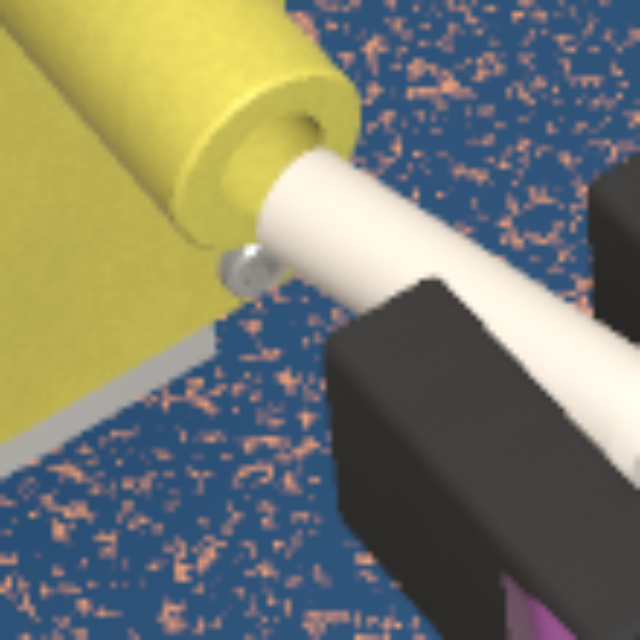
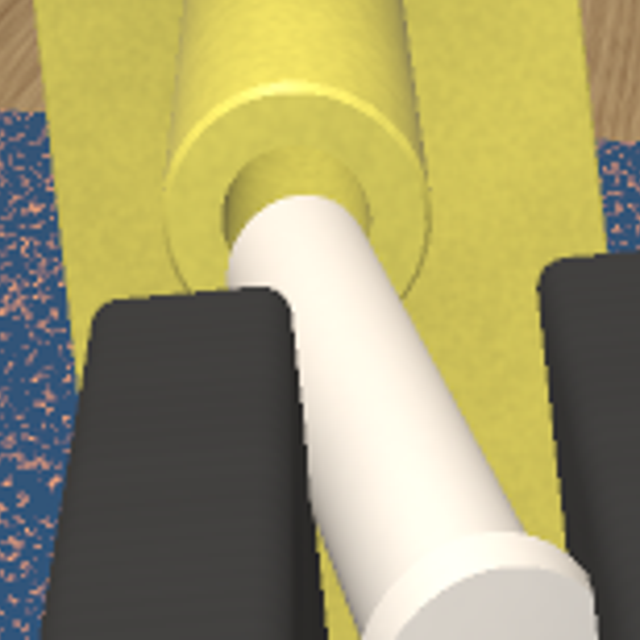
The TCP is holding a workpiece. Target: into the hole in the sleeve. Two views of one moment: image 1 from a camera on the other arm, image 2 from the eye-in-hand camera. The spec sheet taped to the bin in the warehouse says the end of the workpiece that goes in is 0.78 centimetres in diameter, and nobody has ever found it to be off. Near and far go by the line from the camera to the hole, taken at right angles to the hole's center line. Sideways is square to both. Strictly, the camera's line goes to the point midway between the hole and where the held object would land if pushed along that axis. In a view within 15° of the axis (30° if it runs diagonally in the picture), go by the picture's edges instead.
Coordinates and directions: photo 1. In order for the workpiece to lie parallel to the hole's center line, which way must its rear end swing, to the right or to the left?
left
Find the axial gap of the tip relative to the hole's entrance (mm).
2.9
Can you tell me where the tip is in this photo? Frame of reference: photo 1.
(297, 202)
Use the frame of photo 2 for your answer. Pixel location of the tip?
(299, 270)
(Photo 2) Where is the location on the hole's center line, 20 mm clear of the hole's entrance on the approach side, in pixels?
(299, 469)
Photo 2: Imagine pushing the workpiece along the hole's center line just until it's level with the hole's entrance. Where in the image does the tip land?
(298, 239)
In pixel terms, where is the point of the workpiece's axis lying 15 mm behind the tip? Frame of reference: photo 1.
(472, 315)
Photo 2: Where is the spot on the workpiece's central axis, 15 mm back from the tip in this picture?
(377, 441)
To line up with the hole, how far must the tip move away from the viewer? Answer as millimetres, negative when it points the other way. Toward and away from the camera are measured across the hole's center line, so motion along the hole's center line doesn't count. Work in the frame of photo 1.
-1.0
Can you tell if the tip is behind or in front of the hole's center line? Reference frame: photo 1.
behind
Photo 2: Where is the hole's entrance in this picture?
(296, 220)
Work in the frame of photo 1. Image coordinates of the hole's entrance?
(271, 163)
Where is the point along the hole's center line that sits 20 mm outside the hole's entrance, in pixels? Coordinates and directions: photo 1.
(449, 361)
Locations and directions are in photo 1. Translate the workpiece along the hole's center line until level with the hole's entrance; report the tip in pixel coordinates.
(272, 174)
